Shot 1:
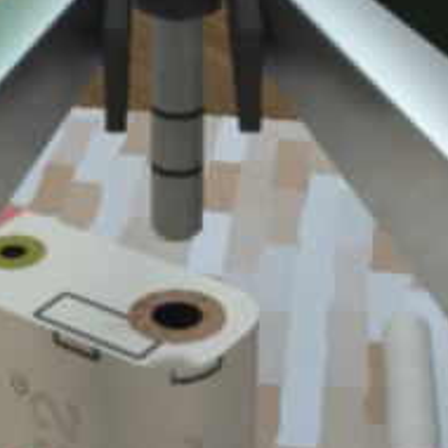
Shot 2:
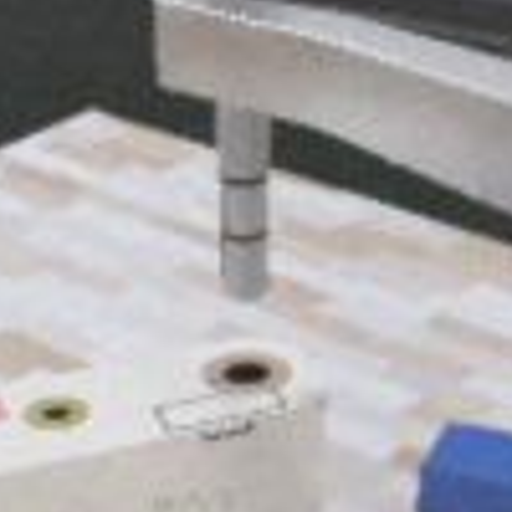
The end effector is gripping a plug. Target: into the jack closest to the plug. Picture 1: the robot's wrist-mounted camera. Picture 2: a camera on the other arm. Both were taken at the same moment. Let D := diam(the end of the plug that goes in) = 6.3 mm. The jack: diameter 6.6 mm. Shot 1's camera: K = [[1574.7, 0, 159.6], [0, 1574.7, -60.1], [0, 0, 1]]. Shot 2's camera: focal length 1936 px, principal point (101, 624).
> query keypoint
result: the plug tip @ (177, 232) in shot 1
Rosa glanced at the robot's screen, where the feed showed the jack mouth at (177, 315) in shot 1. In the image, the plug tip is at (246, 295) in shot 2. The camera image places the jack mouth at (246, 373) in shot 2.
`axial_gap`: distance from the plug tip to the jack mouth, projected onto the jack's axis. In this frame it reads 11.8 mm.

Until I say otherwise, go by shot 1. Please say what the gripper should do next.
It's lined up and straight, so guide it straight in.
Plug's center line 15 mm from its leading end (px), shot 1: (177, 120)
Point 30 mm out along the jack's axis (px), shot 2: (243, 164)
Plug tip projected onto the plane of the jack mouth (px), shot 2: (247, 373)
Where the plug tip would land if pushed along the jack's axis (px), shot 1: (176, 316)
